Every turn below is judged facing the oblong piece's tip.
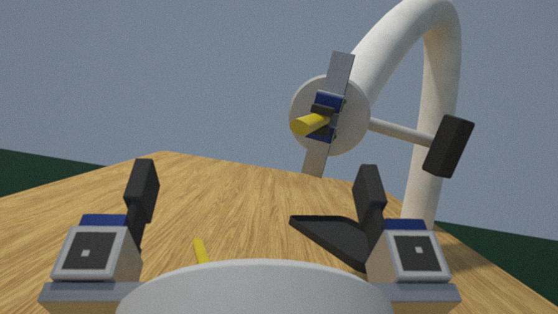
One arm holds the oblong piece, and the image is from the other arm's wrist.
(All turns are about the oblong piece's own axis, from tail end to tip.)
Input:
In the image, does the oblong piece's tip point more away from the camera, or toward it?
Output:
toward

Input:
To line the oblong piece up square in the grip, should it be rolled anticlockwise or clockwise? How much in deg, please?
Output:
12° anticlockwise
